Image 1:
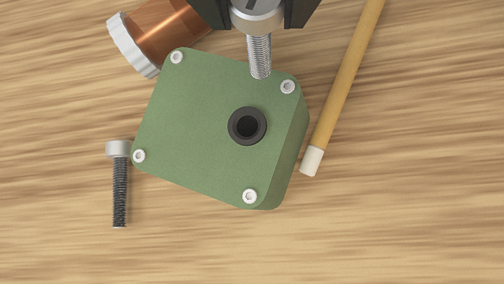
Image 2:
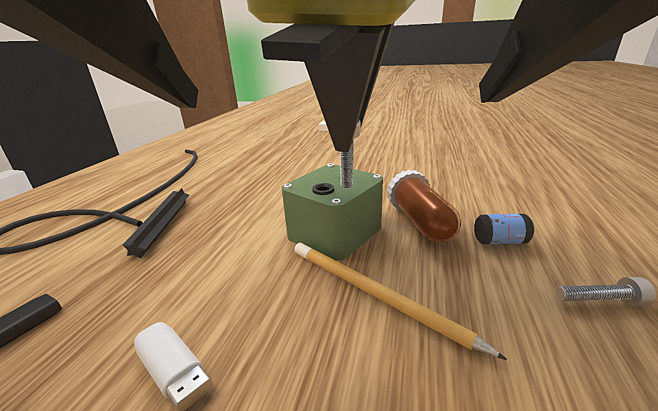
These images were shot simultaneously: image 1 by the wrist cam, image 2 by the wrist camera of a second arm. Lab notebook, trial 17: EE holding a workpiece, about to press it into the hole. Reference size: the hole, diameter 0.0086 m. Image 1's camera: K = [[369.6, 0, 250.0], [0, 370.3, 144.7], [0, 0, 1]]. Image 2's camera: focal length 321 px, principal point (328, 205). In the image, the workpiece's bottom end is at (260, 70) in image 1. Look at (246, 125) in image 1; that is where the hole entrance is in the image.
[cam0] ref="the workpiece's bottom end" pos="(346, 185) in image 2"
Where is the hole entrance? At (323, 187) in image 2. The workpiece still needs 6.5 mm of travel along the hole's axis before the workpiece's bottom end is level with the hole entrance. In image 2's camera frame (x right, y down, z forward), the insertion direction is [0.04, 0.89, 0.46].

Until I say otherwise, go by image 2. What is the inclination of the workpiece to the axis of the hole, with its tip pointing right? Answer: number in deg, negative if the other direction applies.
-0.5

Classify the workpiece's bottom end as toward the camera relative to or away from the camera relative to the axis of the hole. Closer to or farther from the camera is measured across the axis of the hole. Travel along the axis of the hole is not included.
Toward

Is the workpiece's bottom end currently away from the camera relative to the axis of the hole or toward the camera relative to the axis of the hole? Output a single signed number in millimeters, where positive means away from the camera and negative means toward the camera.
-12.7

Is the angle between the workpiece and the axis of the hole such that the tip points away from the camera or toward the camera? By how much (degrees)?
11.4° away

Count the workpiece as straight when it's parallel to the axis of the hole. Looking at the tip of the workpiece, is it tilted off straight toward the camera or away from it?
Away
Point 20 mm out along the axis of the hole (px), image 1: (231, 111)
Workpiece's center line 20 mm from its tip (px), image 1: (258, 41)
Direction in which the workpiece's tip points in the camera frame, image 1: [0.05, 0.25, 0.97]
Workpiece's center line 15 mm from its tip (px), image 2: (346, 165)
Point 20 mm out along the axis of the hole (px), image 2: (321, 159)
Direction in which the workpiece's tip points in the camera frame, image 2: [0.03, 0.78, 0.63]
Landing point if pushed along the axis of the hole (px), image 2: (346, 194)
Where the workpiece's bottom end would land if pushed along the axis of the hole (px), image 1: (264, 76)
